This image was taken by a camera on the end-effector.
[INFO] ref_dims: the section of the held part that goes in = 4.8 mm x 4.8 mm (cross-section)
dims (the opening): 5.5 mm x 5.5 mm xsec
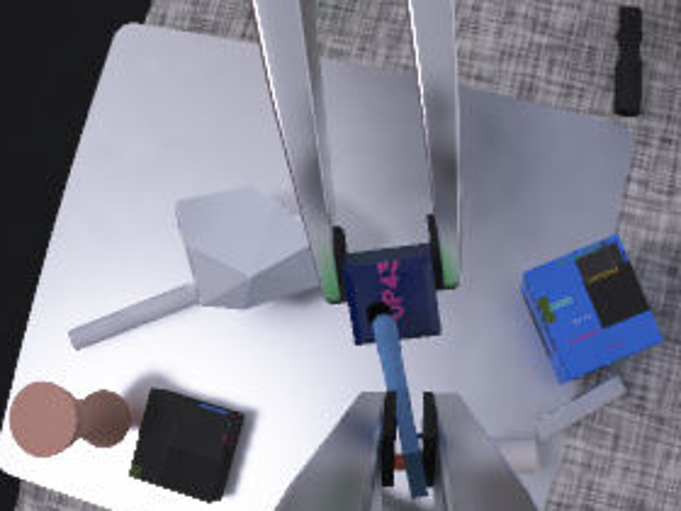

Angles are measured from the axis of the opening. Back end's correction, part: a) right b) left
b
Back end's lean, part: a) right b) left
a
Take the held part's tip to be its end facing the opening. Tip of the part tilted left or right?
Left
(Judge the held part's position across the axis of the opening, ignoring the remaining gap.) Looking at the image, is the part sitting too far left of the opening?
No
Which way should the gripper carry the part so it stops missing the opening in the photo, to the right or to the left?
It should carry it to the left.
